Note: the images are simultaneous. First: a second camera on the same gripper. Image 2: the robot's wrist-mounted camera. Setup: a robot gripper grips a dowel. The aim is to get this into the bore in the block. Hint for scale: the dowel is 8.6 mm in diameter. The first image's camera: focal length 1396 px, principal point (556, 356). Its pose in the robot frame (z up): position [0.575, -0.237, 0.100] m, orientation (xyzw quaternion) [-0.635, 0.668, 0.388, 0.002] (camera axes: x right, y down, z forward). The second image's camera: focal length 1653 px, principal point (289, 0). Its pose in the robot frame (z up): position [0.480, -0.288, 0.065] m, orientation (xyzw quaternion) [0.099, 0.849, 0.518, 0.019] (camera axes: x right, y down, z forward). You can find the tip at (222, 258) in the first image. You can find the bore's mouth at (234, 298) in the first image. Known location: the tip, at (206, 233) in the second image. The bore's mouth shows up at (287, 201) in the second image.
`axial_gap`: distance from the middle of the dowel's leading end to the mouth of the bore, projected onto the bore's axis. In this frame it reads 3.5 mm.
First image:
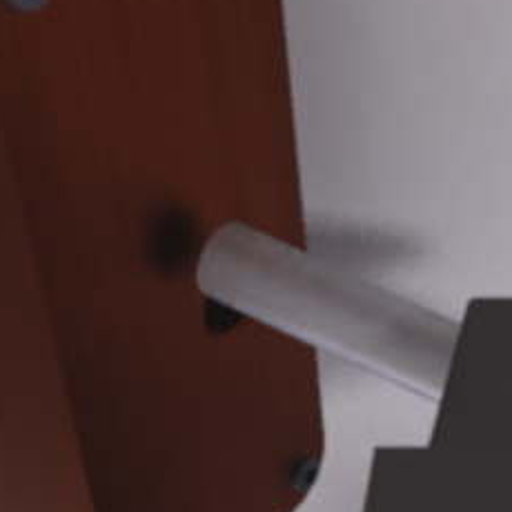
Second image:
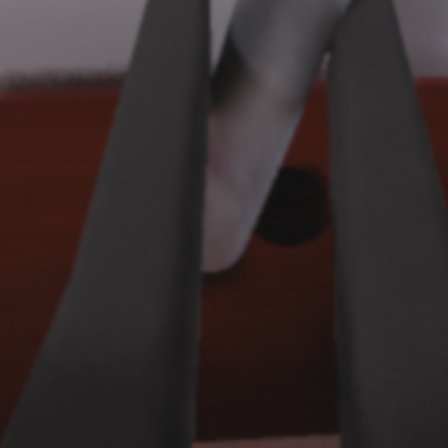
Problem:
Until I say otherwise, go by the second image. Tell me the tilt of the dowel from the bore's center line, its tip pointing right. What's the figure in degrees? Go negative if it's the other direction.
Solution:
-6

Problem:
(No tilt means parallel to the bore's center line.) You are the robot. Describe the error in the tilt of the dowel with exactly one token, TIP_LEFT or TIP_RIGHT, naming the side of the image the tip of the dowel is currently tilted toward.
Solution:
TIP_LEFT

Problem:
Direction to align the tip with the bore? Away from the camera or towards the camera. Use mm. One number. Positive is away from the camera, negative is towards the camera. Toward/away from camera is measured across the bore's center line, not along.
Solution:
+6.0

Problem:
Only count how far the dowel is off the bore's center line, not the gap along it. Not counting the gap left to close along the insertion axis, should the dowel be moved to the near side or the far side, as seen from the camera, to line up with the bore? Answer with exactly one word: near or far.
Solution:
far

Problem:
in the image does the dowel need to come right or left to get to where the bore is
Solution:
right

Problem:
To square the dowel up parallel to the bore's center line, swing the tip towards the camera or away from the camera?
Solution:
away

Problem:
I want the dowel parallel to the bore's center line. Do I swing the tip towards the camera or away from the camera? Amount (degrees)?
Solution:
away, 3°
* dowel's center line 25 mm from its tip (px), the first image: (417, 348)
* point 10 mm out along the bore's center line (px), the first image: (302, 325)
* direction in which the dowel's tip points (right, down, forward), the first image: [-0.88, -0.39, 0.28]
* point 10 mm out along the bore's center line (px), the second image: (294, 167)
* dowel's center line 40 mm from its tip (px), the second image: (271, 54)
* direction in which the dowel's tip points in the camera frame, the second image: [-0.18, 0.50, 0.85]
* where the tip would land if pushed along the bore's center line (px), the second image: (205, 244)
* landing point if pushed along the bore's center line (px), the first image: (198, 249)

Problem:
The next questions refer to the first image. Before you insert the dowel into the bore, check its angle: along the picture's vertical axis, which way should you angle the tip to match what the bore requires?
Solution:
Down

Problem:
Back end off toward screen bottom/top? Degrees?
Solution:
Toward screen bottom, 4°
